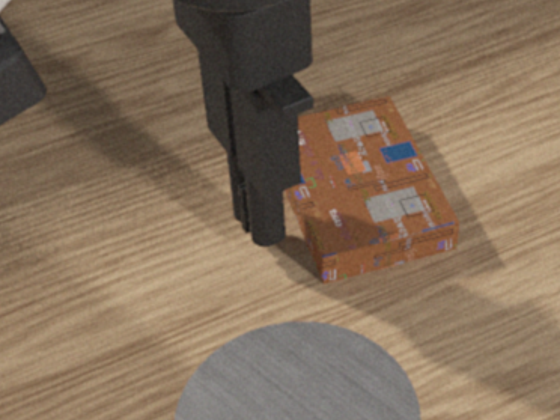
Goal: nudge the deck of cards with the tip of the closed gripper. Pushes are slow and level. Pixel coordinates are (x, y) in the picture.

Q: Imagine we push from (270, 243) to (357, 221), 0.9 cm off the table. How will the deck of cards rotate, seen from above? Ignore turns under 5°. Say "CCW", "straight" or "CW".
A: CCW
